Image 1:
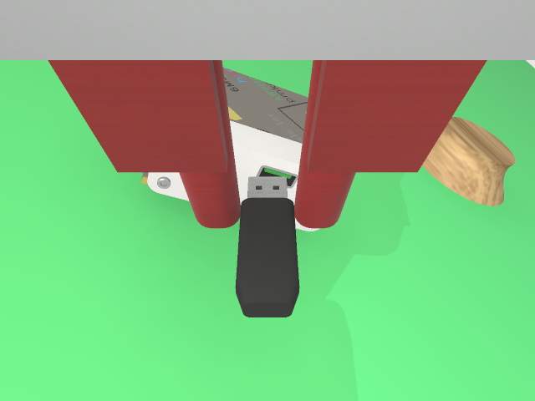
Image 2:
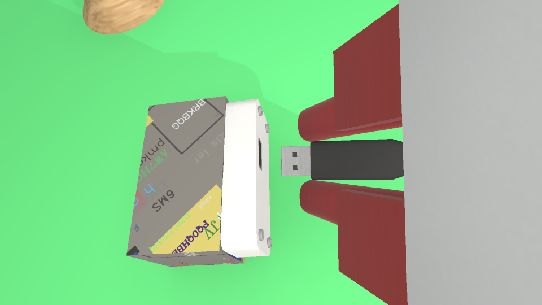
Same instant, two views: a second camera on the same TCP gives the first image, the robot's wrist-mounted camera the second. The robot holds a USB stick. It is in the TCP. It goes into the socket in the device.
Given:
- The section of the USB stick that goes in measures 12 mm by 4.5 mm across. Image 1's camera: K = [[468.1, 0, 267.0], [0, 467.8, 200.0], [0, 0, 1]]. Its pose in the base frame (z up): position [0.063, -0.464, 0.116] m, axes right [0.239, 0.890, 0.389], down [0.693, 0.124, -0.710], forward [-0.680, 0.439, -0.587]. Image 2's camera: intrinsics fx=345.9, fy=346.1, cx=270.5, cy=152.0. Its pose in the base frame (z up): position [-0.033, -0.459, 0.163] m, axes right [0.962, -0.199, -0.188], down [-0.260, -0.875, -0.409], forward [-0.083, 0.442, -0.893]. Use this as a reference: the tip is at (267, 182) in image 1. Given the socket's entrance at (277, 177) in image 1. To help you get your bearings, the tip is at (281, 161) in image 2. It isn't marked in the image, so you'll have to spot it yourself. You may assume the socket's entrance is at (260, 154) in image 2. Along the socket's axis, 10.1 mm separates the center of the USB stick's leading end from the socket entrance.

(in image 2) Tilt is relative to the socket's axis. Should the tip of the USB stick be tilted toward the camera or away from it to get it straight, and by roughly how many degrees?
Toward the camera, 1.7°
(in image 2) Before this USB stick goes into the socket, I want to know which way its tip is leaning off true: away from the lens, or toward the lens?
Away from the lens
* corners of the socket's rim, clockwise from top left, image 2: (258, 139), (261, 143), (261, 169), (258, 164)
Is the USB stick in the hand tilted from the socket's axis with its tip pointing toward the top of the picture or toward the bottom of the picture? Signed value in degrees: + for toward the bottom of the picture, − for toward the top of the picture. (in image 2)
-4.1
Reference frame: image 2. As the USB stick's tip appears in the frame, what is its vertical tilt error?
Tip tilted up
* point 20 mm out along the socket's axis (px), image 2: (306, 149)
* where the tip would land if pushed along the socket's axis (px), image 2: (258, 163)
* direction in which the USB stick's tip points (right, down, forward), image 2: [-0.98, 0.02, 0.19]
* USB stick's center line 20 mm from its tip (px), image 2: (331, 160)
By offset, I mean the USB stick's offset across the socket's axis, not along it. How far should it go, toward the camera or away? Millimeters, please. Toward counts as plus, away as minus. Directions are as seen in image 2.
-6 mm
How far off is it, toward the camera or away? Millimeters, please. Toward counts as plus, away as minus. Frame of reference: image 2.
+6 mm
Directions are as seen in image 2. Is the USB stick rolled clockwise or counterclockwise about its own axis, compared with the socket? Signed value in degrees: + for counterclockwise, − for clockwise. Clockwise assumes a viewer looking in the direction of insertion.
22.9
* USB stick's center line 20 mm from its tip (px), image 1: (267, 225)
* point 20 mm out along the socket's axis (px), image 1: (283, 217)
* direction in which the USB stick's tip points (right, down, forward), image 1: [0.00, -0.64, 0.77]
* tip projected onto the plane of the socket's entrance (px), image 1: (265, 162)
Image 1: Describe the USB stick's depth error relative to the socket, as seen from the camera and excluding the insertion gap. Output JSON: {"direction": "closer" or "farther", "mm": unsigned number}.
{"direction": "closer", "mm": 7}
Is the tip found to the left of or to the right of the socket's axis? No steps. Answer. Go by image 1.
left
